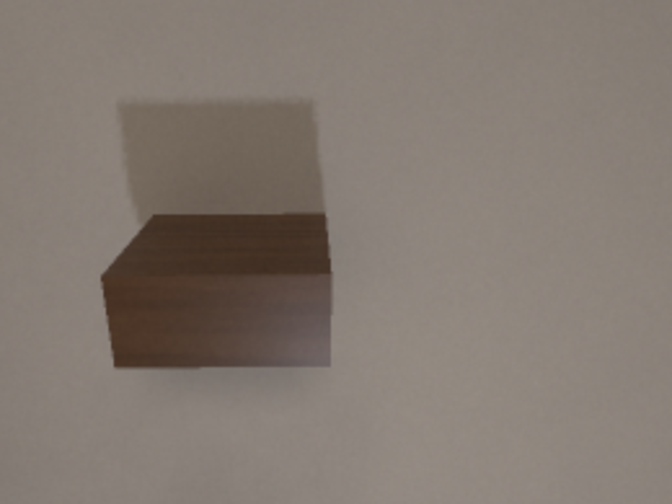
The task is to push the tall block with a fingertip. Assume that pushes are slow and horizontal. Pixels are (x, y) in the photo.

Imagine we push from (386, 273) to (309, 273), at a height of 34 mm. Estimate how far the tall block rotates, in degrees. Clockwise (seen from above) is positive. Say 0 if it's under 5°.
0
